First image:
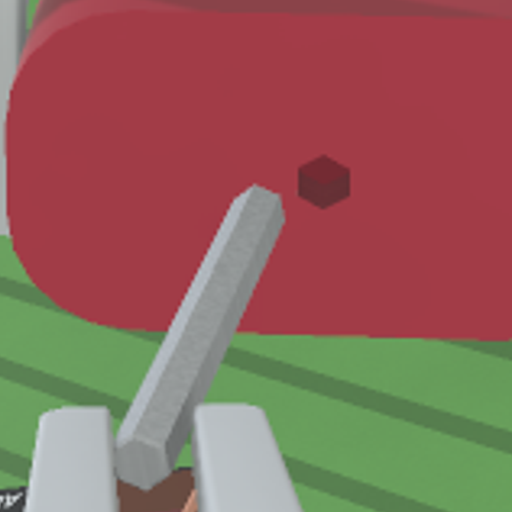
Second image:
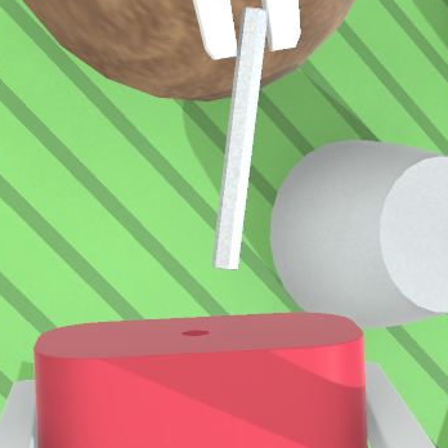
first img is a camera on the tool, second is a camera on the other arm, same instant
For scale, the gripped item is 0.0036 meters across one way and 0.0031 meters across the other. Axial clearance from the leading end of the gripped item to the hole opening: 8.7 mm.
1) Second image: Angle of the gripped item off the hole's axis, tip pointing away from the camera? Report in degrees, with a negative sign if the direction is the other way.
-1
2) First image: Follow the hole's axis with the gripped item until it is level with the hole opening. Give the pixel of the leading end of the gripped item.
[264, 157]
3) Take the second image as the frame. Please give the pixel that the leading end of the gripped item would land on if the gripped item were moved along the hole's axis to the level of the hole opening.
[227, 334]
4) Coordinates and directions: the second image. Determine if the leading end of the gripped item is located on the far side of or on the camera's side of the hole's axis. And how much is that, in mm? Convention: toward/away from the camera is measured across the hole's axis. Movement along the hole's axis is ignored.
1.5 mm to the camera's side
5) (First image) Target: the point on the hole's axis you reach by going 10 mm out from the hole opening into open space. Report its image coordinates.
[321, 243]
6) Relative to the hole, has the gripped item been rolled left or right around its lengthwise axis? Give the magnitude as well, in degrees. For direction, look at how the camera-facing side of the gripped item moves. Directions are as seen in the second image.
11 degrees right
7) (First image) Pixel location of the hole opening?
[323, 182]
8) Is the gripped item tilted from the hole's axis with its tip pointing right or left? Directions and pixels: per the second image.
Left
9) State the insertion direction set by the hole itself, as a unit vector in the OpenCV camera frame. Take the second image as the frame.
[0.04, 1.00, 0.02]
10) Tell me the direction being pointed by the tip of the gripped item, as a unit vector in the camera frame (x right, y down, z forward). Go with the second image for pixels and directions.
[-0.12, 0.99, 0.00]
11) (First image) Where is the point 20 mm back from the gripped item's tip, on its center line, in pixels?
[195, 345]
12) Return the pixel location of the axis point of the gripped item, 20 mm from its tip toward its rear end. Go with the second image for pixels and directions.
[242, 117]
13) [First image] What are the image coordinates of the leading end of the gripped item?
[260, 208]
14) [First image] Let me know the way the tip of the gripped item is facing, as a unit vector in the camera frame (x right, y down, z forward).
[0.22, -0.29, 0.93]
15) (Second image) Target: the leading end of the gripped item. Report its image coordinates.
[224, 268]
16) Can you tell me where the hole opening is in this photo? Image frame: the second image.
[195, 333]
